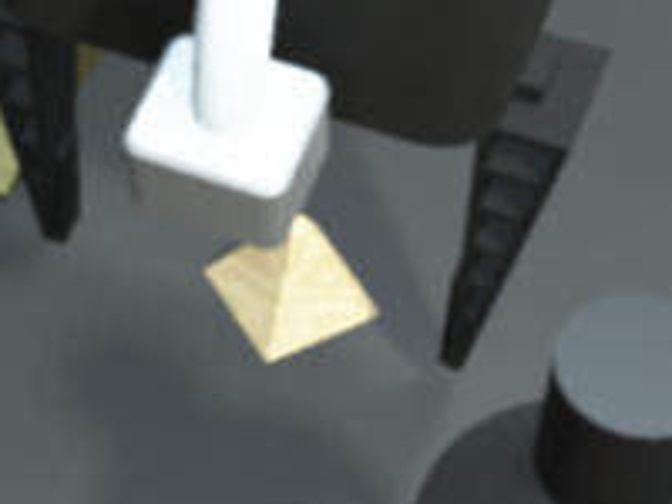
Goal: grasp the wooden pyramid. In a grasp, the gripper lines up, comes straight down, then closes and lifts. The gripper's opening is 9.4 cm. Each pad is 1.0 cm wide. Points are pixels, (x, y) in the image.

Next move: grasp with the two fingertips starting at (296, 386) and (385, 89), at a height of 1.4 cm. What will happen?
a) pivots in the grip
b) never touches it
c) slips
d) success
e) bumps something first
c
